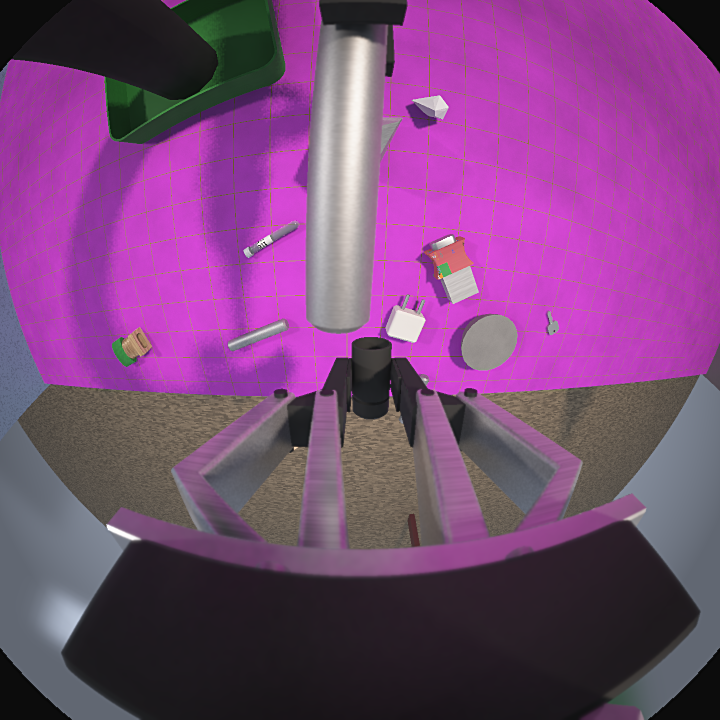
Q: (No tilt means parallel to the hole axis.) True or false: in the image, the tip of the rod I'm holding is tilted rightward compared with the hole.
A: False
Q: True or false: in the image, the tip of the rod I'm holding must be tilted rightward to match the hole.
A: True
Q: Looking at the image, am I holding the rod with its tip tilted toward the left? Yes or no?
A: Yes
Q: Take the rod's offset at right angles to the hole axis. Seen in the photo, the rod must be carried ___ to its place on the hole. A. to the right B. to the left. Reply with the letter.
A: A
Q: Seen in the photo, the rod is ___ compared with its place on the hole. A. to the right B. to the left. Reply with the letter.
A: B
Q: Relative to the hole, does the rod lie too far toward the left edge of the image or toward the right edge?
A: It lies too far toward the left edge.
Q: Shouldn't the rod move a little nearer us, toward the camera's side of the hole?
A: No
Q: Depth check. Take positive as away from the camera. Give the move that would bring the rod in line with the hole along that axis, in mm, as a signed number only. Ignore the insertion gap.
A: +62.0
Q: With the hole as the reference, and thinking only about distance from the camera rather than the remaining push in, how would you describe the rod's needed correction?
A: Further from the camera
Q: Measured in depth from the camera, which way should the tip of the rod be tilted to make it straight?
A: Toward the camera
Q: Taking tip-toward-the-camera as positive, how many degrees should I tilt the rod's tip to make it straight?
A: 5 degrees
